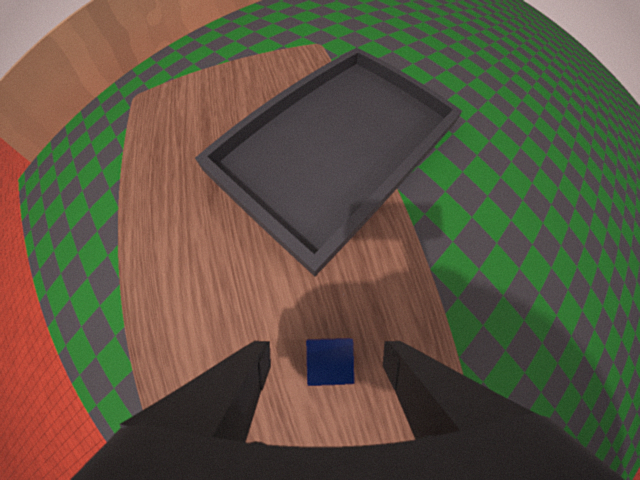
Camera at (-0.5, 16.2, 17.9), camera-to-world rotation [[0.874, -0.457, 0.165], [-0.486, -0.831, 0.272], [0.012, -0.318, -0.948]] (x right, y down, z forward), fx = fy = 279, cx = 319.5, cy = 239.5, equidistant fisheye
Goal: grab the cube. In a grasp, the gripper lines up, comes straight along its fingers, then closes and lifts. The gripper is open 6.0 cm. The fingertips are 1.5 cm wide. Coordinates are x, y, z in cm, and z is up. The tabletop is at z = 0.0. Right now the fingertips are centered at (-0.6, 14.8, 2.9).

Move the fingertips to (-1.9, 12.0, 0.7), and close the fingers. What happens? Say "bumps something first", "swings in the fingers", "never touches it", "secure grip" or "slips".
never touches it

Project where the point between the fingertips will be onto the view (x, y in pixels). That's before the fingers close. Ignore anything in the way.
(329, 399)

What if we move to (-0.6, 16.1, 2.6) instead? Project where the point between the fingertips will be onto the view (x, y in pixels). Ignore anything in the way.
(315, 334)
